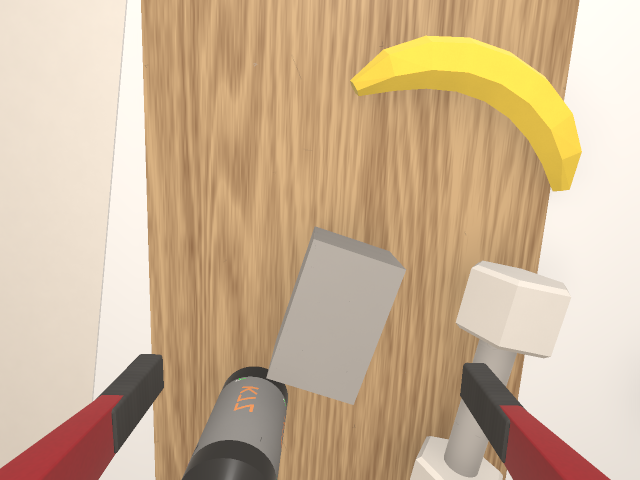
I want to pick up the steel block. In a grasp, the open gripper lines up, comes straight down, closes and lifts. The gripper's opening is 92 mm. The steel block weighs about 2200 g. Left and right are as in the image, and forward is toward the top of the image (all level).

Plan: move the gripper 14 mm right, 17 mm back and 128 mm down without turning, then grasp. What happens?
It swings in the fingers, since they grip too far from its center of mass.

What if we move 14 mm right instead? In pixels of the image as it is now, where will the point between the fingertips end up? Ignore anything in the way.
(357, 375)

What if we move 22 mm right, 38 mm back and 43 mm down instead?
(365, 404)

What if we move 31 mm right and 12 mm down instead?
(404, 356)

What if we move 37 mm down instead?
(314, 327)
